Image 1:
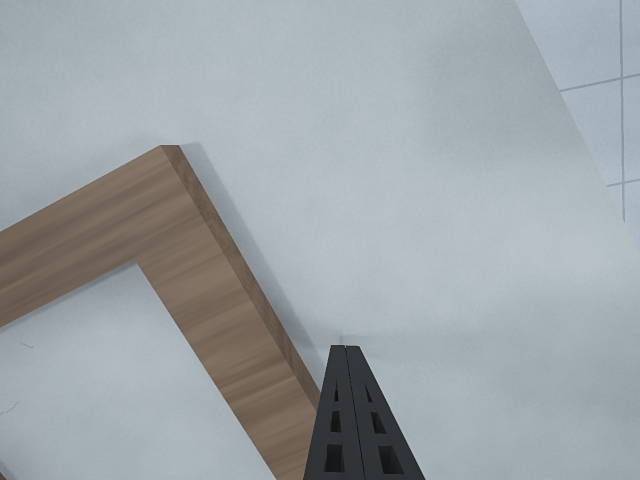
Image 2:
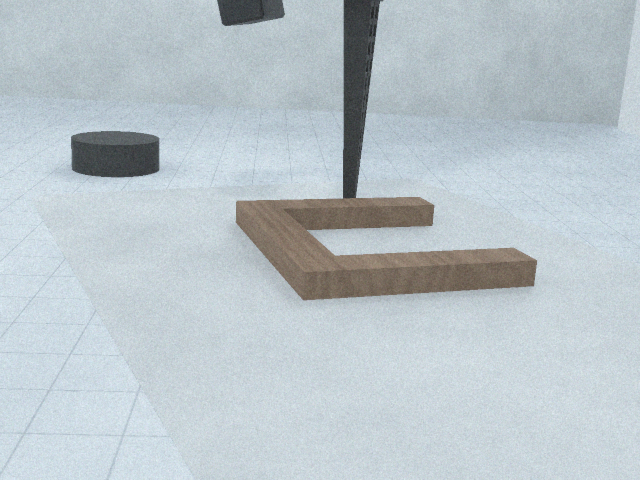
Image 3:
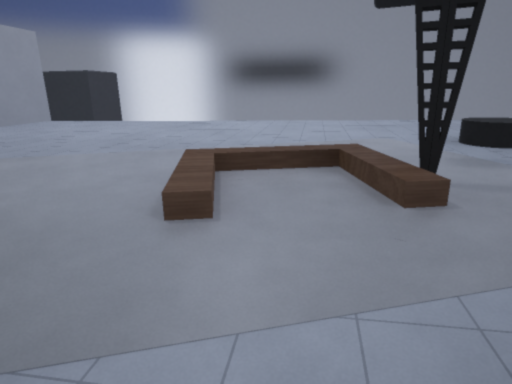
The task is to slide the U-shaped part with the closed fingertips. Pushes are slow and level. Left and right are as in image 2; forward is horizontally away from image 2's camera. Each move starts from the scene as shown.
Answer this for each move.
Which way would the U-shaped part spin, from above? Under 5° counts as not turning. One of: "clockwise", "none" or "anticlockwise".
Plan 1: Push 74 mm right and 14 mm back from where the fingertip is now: clockwise
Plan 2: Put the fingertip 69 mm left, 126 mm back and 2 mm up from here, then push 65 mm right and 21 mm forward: anticlockwise
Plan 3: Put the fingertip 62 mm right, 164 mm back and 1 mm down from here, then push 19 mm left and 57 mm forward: anticlockwise
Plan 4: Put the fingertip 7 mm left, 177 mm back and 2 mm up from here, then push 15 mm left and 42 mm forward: clockwise
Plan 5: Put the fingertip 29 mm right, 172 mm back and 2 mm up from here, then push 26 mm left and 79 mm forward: none
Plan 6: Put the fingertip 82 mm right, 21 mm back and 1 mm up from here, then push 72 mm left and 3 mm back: anticlockwise
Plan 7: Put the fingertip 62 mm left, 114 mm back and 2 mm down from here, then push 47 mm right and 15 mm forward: anticlockwise
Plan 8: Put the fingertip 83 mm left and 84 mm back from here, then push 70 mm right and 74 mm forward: clockwise
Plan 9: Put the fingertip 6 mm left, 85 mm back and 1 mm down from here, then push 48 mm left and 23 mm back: none
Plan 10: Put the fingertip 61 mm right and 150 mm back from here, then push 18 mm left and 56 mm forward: anticlockwise
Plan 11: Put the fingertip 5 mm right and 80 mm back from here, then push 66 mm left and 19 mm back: none
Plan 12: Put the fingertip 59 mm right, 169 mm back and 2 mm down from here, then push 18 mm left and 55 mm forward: anticlockwise
